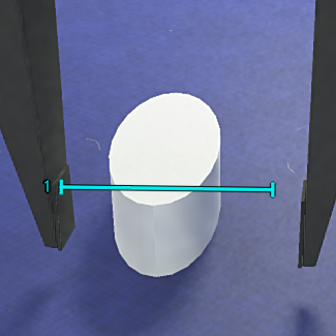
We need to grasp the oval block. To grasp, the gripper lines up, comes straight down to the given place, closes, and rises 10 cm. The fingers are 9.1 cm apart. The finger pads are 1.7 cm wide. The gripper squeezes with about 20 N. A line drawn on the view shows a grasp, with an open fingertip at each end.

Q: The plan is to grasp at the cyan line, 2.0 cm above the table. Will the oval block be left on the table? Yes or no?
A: No
